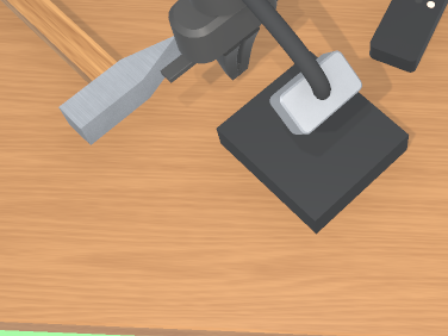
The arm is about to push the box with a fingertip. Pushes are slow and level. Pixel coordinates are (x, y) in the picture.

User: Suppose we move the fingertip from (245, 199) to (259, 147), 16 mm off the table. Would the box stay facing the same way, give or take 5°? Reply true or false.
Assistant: false
